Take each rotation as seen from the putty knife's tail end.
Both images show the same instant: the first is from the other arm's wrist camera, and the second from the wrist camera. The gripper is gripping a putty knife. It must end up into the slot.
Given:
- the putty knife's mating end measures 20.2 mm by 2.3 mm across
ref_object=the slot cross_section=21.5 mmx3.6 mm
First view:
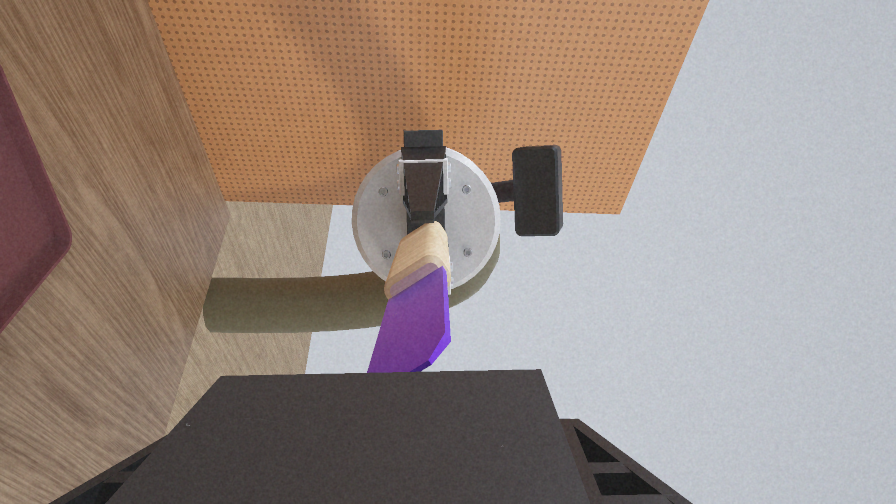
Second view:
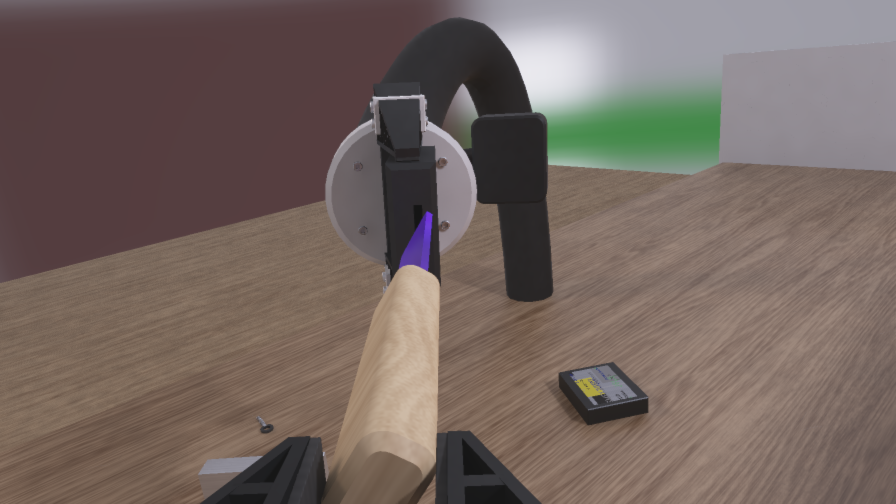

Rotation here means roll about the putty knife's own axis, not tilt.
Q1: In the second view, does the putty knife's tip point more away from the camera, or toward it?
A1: away

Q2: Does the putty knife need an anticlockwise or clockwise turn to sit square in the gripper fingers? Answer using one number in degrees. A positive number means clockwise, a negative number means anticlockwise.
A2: -31
